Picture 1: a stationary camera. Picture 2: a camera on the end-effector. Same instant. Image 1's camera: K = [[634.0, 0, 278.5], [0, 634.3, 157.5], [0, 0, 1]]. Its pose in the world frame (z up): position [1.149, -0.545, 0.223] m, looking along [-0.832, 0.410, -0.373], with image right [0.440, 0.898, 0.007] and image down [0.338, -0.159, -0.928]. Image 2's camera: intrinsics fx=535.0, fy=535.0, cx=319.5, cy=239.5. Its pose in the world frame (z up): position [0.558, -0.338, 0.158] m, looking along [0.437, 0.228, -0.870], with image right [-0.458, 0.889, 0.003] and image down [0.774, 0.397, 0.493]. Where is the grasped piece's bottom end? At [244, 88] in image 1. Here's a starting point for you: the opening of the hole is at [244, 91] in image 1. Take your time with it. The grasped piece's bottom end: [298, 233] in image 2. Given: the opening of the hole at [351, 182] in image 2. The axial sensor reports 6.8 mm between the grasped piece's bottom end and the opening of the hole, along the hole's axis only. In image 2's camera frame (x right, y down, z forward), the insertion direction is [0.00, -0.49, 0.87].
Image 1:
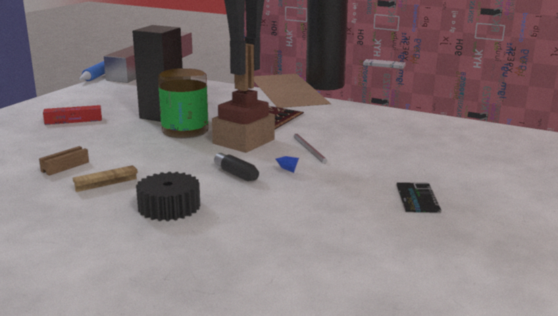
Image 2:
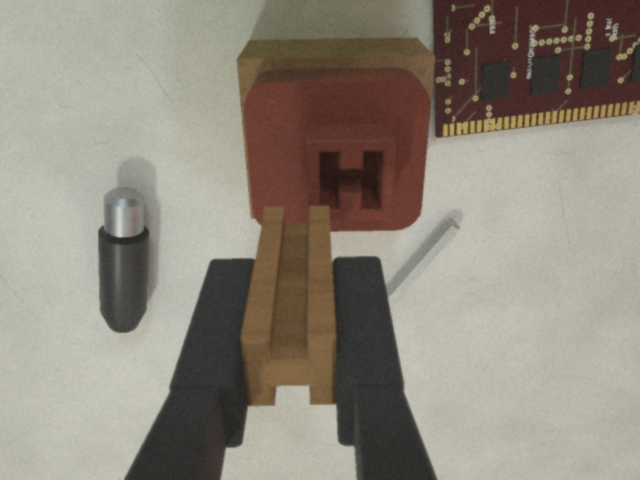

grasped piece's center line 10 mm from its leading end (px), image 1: [244, 78]
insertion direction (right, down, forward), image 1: [-0.01, 0.93, 0.37]
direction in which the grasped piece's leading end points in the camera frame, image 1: [-0.01, 0.93, 0.37]
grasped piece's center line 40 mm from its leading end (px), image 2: [290, 365]
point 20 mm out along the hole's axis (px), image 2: [356, 226]
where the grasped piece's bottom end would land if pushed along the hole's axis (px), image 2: [299, 218]
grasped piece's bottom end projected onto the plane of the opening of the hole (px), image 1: [244, 95]
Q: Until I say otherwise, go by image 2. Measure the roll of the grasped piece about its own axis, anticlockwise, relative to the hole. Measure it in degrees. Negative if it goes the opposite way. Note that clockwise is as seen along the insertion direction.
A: 0
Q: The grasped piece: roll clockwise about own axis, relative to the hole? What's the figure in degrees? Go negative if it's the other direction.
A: 0
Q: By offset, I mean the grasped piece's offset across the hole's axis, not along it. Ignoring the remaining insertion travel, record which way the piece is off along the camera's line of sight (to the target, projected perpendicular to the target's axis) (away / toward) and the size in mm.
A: Away, 8.4 mm
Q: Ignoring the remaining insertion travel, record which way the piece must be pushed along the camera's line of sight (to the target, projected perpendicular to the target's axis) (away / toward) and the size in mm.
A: Toward, 8.4 mm
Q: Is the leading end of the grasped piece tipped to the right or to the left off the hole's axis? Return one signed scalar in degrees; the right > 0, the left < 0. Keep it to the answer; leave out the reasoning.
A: 0
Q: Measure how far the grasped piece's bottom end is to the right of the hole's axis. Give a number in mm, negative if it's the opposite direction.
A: -11.5
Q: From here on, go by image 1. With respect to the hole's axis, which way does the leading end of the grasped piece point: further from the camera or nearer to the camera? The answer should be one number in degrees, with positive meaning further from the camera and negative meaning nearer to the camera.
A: 0
